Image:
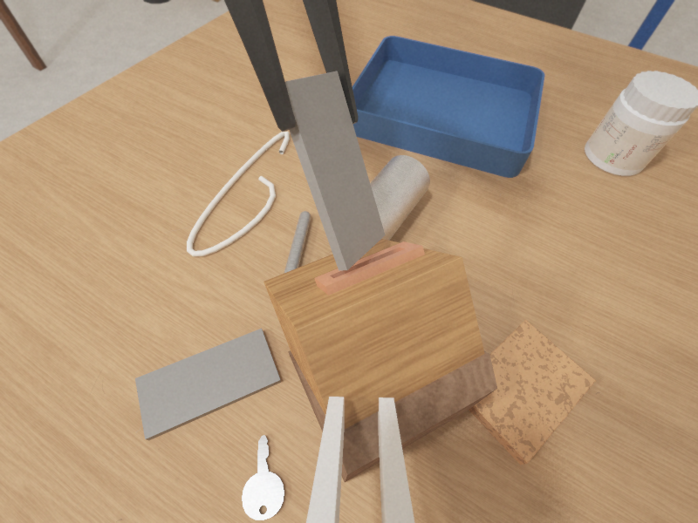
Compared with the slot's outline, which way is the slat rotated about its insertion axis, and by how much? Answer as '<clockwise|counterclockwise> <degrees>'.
counterclockwise 34.0
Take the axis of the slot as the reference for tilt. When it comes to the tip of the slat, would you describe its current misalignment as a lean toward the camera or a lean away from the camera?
Away
